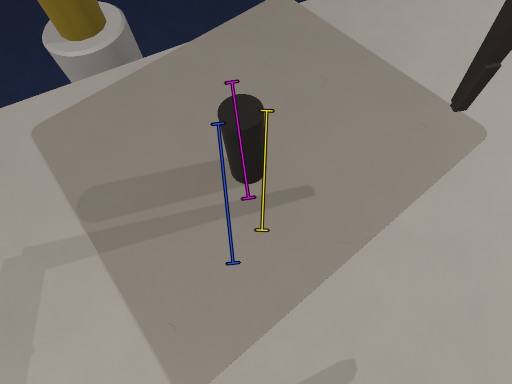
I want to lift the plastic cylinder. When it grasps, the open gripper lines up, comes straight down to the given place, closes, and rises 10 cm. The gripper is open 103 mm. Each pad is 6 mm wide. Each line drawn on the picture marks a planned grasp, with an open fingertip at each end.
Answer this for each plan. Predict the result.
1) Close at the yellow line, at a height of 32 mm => A finger catches its edge, and pushes it aside.
